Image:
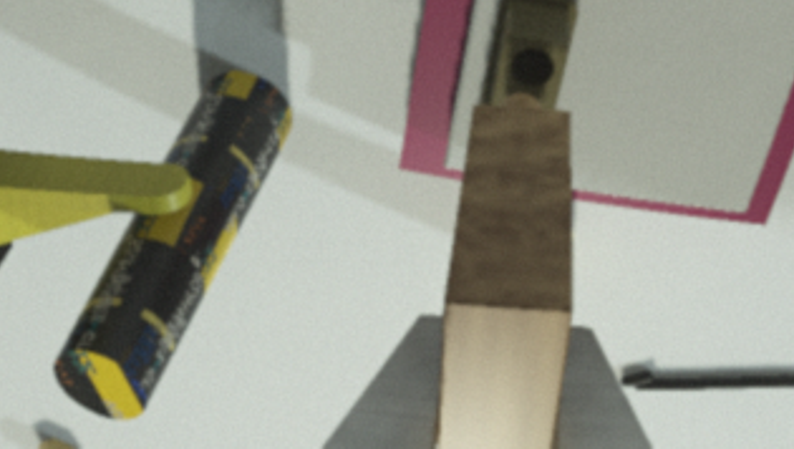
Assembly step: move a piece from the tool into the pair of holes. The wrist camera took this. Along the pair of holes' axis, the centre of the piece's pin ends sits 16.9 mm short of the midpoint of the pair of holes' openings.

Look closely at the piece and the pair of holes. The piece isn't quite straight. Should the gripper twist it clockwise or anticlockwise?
clockwise

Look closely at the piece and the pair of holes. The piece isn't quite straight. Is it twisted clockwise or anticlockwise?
anticlockwise

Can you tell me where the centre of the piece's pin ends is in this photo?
[515, 171]

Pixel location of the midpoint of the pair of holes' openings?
[519, 125]

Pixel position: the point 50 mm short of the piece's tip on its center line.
[502, 348]

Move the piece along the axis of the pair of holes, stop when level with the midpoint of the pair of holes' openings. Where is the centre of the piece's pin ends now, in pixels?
[519, 126]
